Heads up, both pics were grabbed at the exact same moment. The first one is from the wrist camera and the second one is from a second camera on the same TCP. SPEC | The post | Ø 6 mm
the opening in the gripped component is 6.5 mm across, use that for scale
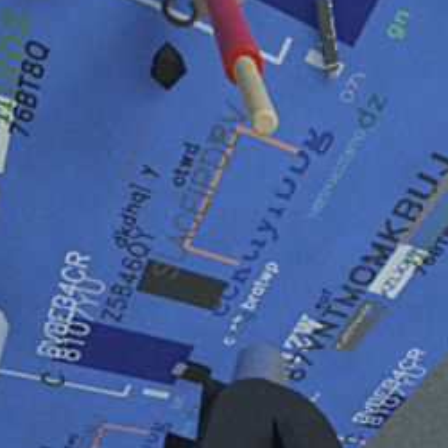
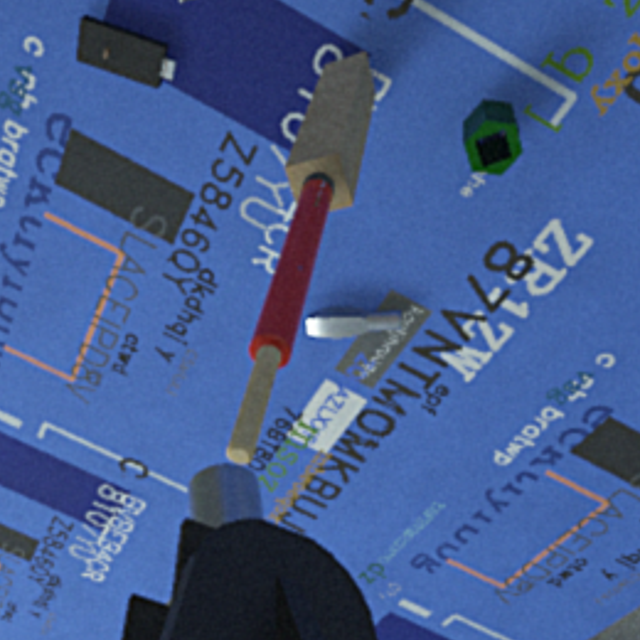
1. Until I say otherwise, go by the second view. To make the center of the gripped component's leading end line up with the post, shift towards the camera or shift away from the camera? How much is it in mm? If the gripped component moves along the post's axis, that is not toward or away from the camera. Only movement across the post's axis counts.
away, 33 mm

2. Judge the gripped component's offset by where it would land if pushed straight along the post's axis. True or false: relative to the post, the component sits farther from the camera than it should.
False

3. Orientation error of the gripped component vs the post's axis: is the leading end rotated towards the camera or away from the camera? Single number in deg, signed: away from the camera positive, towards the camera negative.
-0.2

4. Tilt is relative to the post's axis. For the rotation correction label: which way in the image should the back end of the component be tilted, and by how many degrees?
Left, 17.0°

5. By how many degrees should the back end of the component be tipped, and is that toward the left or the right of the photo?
17.0°, toward the left.
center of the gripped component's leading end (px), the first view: (261, 363)
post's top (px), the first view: (264, 124)
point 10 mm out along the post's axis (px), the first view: (271, 143)
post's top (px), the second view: (239, 456)
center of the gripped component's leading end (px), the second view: (223, 486)
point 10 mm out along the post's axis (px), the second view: (229, 488)
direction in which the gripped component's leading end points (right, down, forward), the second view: [-0.10, -0.71, 0.70]
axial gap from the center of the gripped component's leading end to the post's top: 41 mm
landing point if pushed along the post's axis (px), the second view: (270, 331)
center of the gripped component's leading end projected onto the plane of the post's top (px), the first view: (238, 249)

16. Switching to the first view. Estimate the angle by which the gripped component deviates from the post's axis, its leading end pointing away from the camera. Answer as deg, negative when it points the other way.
+7.7

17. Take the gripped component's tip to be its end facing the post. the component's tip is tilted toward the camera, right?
no
